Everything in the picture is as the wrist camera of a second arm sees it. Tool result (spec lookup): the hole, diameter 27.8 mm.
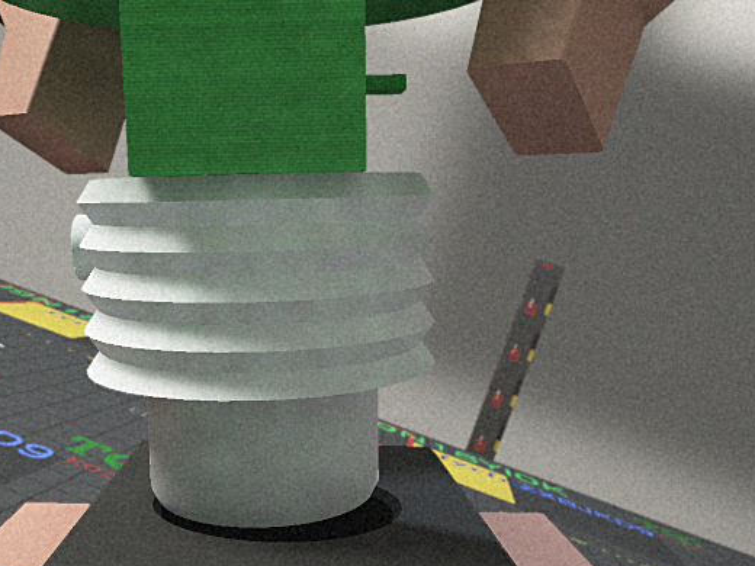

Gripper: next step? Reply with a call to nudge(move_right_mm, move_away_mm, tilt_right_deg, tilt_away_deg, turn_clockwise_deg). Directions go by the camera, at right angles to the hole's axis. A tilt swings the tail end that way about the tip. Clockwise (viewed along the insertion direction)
nudge(1.5, -1.9, 3, 4, 0)
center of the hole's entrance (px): [277, 501]
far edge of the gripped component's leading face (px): [266, 455]
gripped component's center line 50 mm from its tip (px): [252, 61]
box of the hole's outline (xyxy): [161, 472, 393, 539]
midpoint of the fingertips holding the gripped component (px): [248, 132]
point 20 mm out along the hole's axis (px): [281, 335]
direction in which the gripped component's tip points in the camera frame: [0.02, 0.98, 0.17]
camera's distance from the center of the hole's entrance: 10.7 cm
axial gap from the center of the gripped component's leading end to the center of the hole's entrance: 1 mm
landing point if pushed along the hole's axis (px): [265, 496]
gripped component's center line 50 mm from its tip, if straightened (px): [274, 67]
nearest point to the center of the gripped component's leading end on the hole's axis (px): [277, 491]
